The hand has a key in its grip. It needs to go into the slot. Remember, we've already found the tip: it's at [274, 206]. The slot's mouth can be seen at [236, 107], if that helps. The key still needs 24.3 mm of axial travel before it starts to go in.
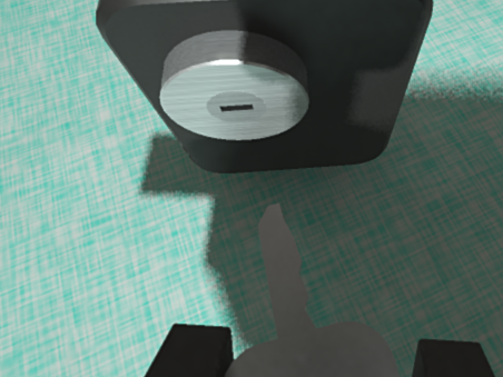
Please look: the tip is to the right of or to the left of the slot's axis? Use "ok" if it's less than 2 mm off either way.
Right
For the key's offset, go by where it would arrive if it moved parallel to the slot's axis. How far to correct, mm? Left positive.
7 mm
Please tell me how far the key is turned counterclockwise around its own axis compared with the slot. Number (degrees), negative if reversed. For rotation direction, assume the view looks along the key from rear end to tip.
0.3
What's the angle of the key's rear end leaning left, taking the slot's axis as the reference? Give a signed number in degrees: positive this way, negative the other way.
-9.2
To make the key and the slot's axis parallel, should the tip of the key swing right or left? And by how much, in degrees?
Right, 9.2°
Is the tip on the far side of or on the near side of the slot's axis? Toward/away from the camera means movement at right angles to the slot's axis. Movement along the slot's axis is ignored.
Near side
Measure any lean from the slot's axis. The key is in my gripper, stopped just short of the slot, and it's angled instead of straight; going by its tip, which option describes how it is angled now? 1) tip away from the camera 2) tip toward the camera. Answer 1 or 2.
1
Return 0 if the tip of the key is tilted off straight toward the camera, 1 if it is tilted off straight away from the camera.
1
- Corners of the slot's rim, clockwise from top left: [219, 106], [252, 103], [253, 109], [221, 111]
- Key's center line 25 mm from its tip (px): [305, 362]
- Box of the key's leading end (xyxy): [268, 203, 280, 209]
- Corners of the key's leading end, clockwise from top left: [268, 205], [279, 203], [280, 206], [269, 209]
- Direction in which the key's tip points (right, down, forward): [-0.23, -0.86, 0.45]
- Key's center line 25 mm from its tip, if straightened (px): [278, 367]
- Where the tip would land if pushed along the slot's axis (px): [271, 92]
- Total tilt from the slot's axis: 9.4°
